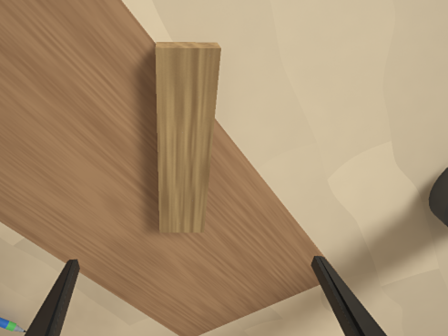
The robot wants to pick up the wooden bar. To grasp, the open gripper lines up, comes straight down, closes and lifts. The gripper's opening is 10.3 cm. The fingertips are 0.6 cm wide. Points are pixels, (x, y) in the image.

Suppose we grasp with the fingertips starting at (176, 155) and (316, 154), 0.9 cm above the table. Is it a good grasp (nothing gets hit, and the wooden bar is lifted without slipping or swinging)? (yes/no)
no
